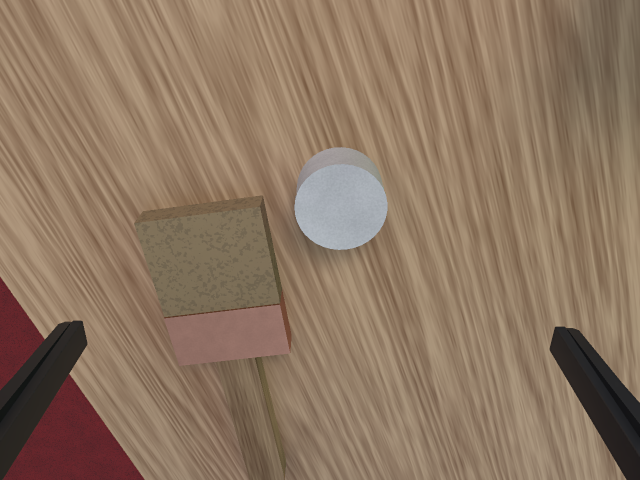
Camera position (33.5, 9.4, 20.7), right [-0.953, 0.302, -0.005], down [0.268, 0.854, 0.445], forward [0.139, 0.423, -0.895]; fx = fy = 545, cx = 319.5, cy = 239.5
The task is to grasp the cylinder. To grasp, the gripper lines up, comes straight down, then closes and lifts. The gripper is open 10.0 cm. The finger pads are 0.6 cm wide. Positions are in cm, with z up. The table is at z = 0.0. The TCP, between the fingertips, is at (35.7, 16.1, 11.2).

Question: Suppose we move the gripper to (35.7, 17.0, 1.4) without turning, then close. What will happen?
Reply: It's held firmly, and lifts cleanly.

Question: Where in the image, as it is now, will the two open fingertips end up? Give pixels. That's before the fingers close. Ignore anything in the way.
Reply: (197, 196) and (459, 200)

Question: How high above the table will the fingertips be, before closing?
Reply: 1.4 cm
